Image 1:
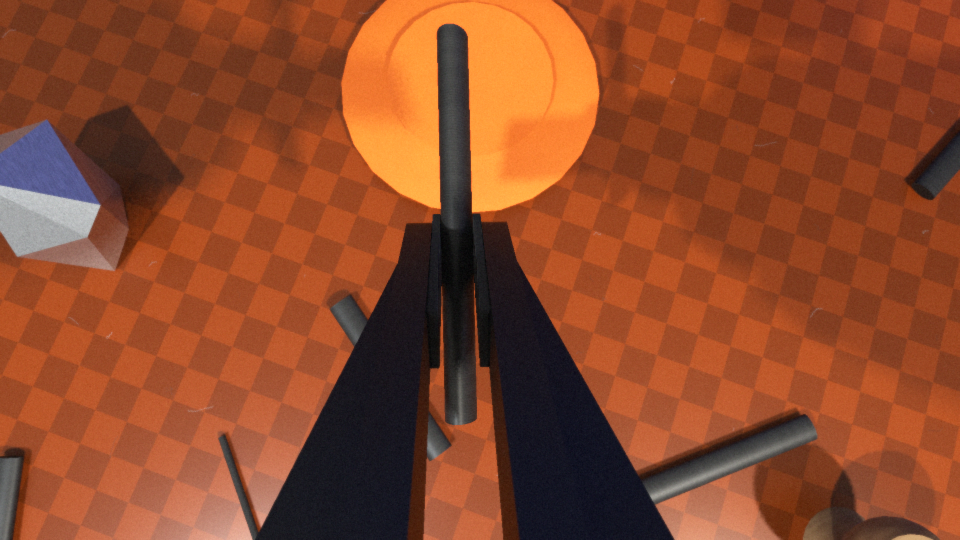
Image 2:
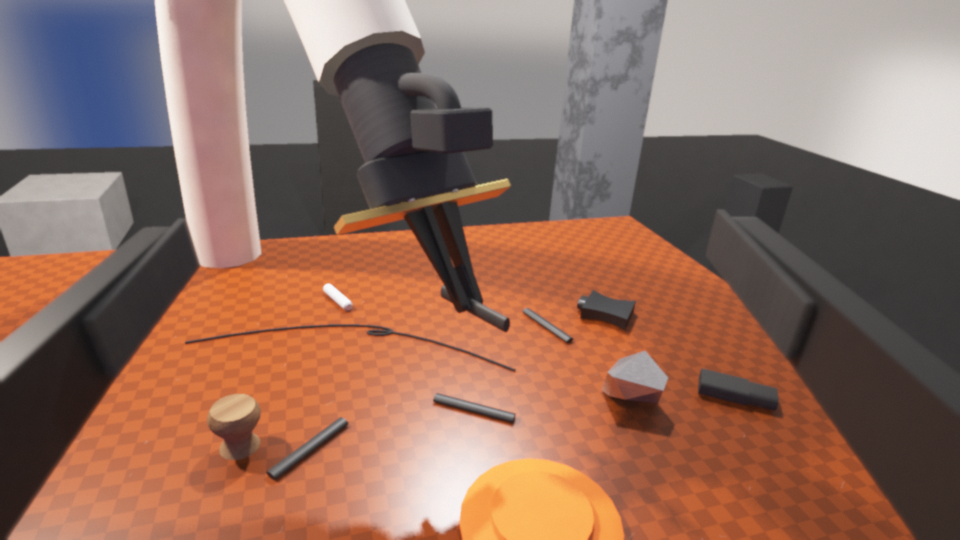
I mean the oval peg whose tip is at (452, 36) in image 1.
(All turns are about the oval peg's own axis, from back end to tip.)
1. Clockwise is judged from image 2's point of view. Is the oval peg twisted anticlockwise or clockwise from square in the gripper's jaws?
Clockwise

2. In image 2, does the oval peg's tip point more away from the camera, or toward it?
Toward

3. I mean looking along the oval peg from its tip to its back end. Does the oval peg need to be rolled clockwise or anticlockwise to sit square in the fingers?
Anticlockwise

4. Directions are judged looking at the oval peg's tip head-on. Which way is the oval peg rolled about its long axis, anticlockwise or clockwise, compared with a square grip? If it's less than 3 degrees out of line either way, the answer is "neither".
Clockwise
